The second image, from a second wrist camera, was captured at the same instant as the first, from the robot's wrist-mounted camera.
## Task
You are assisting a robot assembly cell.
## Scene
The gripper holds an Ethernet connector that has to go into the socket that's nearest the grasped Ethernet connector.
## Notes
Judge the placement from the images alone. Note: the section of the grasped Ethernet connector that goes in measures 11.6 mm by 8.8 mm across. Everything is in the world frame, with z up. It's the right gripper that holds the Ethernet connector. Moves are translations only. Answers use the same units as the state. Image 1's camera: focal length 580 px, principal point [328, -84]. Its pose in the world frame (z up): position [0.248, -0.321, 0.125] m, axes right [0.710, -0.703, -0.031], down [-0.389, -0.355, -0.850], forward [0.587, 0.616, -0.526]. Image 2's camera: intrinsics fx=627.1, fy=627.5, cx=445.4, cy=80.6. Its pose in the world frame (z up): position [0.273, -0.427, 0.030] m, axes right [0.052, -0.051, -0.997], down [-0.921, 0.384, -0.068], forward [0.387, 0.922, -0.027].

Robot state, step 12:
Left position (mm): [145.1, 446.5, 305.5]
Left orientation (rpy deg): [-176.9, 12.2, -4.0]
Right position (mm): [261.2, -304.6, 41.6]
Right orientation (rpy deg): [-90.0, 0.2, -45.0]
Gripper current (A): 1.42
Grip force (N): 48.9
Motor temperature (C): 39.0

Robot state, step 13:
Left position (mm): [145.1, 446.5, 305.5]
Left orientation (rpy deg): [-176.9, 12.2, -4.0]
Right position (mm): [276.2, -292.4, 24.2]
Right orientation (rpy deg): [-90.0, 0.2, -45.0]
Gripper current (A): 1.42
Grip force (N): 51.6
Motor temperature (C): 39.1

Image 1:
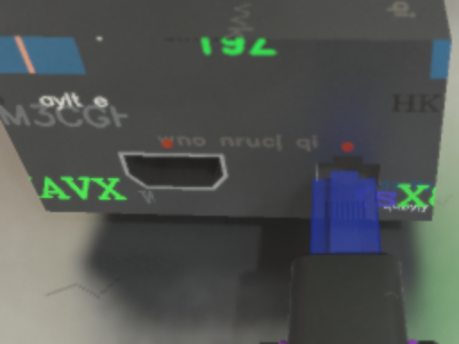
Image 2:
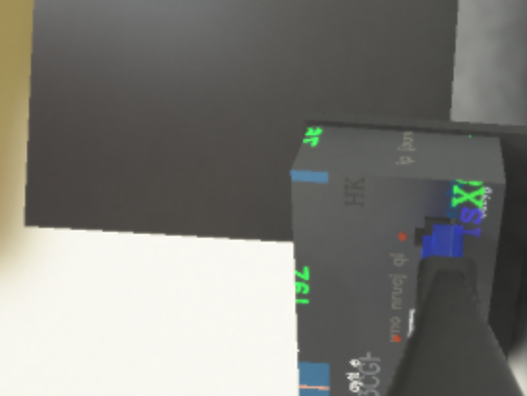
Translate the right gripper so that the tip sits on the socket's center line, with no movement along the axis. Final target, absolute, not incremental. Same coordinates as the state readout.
[276.6, -292.9, 26.0]
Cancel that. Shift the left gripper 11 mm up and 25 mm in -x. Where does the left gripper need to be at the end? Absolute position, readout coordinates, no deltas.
[120.1, 446.5, 316.5]
